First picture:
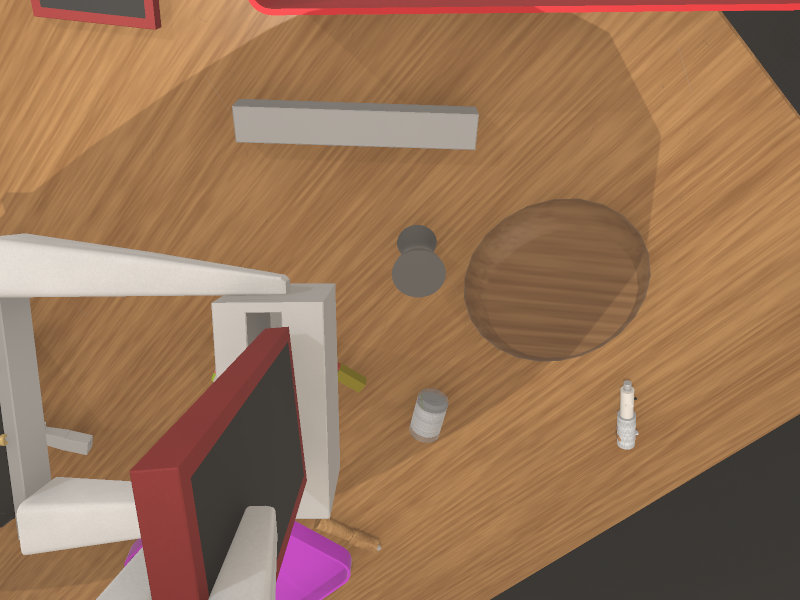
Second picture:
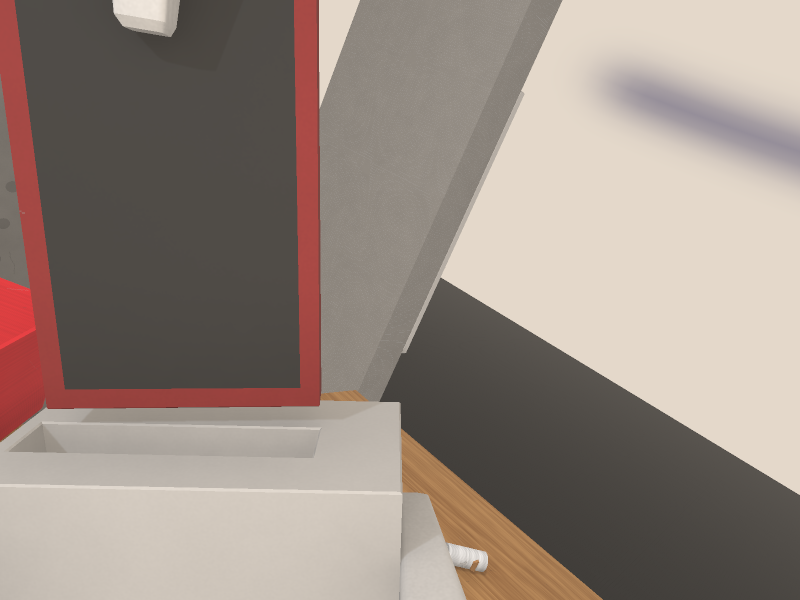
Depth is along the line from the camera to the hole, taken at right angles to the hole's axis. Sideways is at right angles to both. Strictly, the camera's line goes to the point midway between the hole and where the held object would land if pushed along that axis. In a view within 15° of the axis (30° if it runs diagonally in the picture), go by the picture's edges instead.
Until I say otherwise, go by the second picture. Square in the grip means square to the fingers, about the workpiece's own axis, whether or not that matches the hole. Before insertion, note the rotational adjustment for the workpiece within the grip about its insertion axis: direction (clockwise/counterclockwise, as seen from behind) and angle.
Clockwise, 4°

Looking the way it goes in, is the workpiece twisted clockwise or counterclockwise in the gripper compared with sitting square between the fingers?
It's twisted counterclockwise in the gripper.

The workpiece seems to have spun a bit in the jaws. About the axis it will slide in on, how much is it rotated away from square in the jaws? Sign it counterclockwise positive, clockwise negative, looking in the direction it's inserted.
4°

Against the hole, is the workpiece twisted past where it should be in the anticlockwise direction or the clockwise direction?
anticlockwise

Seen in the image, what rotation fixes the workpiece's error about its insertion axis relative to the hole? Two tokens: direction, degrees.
clockwise 4

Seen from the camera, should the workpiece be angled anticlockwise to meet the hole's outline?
No

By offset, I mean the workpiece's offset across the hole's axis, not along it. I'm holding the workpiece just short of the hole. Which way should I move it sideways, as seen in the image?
Left.

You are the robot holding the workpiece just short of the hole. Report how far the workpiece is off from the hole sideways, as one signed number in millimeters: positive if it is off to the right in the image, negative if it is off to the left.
+5.0 mm

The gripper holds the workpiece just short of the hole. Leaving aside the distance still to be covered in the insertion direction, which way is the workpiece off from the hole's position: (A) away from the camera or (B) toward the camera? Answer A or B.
A

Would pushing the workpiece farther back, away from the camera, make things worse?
Yes
